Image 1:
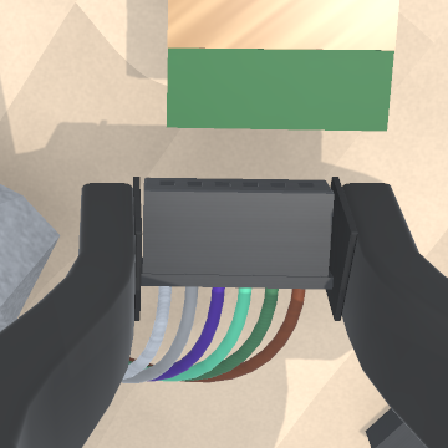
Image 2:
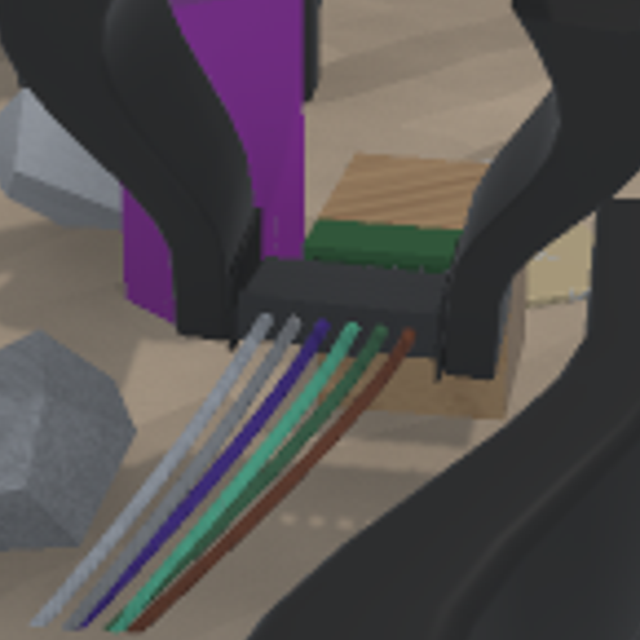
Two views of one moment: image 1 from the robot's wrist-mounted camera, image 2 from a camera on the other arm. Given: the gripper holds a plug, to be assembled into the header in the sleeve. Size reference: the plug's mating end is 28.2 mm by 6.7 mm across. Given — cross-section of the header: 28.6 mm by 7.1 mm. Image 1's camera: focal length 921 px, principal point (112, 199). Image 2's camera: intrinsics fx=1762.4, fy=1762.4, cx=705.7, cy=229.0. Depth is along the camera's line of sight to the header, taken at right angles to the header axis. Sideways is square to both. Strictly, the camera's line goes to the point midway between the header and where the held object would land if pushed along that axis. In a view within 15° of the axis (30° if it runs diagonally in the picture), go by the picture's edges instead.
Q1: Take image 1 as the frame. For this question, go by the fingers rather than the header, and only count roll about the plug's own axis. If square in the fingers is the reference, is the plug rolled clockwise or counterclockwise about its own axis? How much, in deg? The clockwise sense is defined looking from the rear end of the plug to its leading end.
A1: 3° counterclockwise
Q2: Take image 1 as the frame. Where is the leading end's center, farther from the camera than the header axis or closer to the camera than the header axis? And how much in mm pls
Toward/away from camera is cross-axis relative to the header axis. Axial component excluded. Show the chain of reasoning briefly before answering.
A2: Image 1: leading end at (236, 184), header at (272, 121)
Image 2: leading end at (358, 284), header at (401, 284)
Let g be the gap along the axis, d the offset away from image 1's camera, and s the offset to the right in image 1
s ≈ -4.9 mm
In image 1 it looks 9.7 mm out along the axis: 0.98 g - 0.21 d = 9.7
In image 2 it looks 2.6 mm out along the axis: 0.43 g + 0.82 d - 0.38 s = 2.6
Solving: g = 9.1 mm, d = -3.9 mm
So: 3.9 mm closer
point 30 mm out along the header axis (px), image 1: (262, 303)
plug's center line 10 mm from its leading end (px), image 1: (234, 246)
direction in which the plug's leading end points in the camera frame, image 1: [0.00, -0.95, -0.30]
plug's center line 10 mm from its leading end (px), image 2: (345, 311)
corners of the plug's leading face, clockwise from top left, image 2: (267, 255), (450, 274), (448, 313), (266, 294)
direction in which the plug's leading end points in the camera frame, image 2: [0.01, -0.37, 0.93]
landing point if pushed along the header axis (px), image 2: (369, 261)
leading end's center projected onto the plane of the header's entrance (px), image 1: (239, 126)
